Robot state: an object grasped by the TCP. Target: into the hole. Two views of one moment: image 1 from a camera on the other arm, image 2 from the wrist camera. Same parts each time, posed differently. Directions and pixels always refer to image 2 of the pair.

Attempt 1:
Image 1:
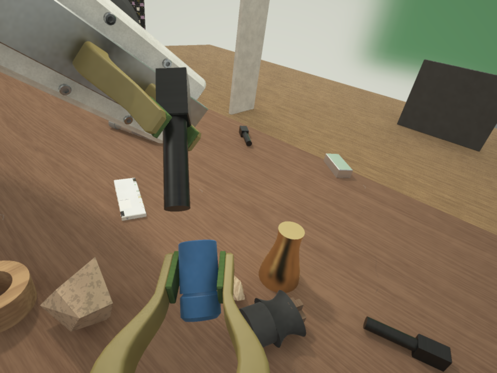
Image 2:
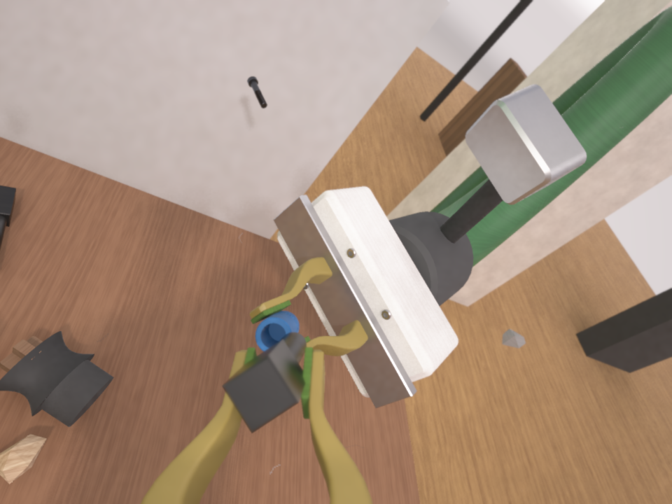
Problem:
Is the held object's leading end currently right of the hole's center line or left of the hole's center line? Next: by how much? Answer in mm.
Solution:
right, 9.2 mm
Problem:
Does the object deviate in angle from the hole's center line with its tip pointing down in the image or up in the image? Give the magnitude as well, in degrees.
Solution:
0 degrees
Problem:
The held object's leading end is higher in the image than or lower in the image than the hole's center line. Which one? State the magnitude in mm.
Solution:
lower, 1.3 mm
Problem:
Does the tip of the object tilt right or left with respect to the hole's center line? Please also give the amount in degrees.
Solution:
0 degrees

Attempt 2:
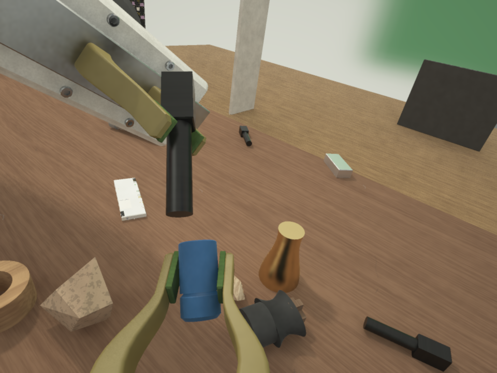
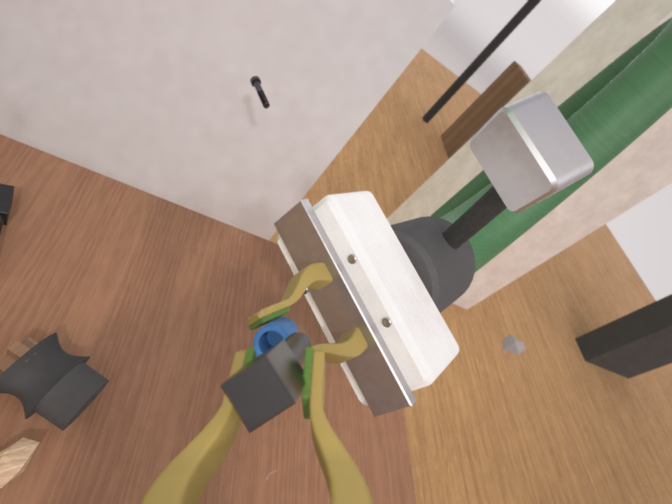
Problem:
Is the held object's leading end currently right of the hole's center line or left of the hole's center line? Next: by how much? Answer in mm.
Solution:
right, 11.1 mm
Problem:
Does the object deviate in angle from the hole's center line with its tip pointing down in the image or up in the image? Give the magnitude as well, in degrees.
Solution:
0 degrees
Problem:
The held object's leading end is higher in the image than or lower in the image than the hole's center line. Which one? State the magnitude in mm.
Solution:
higher, 1.1 mm
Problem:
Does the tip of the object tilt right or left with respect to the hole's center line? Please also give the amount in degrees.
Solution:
right, 2 degrees

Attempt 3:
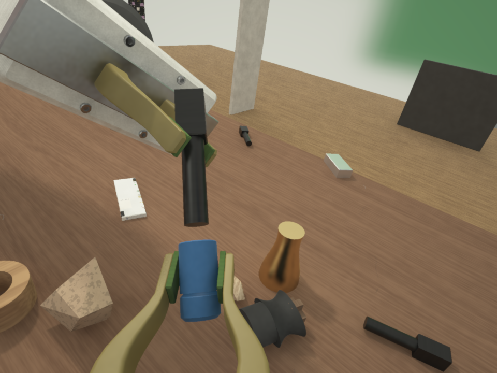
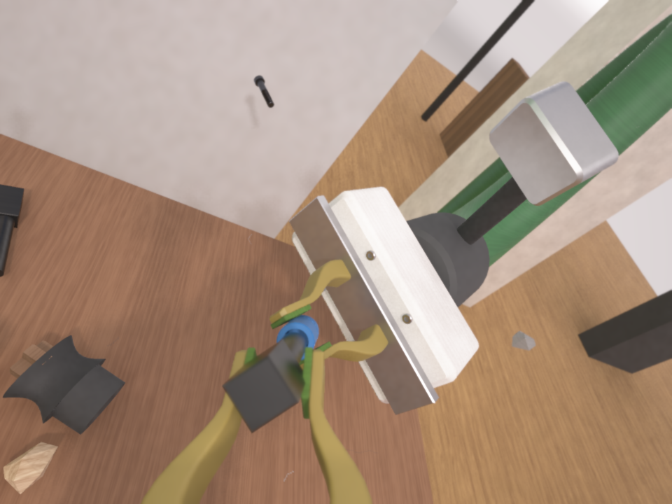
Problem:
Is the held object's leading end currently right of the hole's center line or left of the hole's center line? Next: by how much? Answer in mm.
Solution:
right, 0.1 mm
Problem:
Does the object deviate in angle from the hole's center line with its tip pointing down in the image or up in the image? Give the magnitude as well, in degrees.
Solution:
0 degrees
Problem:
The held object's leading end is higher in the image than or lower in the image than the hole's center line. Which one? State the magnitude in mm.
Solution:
lower, 0.1 mm
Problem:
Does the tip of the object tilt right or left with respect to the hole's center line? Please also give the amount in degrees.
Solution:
0 degrees

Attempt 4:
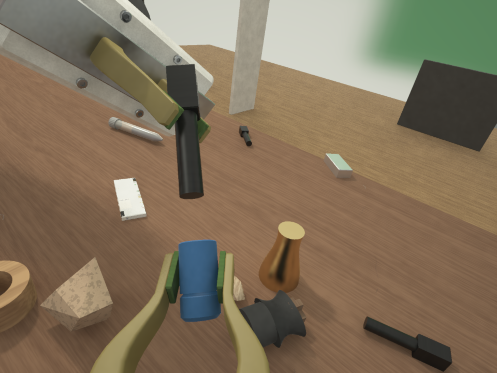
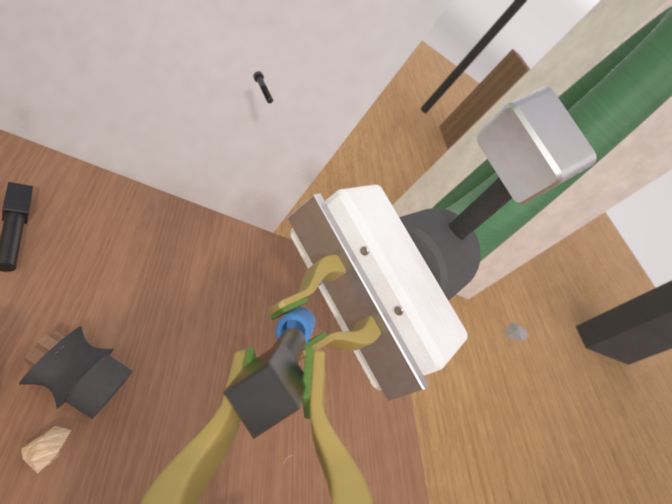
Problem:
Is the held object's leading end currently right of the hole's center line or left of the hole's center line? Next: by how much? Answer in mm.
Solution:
right, 2.1 mm
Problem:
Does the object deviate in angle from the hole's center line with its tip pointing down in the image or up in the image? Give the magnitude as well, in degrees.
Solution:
up, 2 degrees
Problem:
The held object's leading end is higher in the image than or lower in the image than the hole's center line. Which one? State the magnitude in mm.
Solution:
lower, 0.1 mm
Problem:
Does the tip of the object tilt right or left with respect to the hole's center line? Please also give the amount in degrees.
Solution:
left, 1 degree
